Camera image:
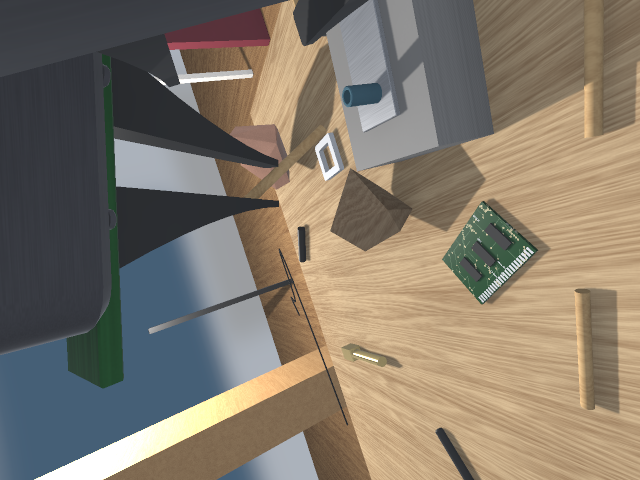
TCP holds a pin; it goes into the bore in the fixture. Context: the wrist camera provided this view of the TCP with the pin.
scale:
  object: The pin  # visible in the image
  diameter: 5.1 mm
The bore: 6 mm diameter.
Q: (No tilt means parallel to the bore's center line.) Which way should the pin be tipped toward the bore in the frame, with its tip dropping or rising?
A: dropping

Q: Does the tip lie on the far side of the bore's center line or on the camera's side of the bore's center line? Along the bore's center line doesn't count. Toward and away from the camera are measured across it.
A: Far side

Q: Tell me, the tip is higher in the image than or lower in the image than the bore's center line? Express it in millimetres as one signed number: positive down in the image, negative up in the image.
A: 13.0

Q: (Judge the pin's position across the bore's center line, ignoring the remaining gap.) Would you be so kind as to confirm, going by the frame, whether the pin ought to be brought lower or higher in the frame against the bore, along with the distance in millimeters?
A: Higher, 13.0 mm

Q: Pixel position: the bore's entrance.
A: (346, 96)

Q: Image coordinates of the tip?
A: (322, 129)

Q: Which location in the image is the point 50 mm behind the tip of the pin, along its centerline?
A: (251, 197)

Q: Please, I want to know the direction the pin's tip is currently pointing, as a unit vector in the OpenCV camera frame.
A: [0.66, -0.71, 0.23]

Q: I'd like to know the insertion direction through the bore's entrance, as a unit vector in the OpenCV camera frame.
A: [0.88, -0.28, 0.39]

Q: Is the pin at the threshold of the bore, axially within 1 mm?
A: No

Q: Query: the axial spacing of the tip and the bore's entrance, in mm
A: 8.2 mm

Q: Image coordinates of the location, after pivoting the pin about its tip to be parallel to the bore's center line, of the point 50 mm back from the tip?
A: (223, 145)

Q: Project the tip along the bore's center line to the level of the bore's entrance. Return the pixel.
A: (336, 127)
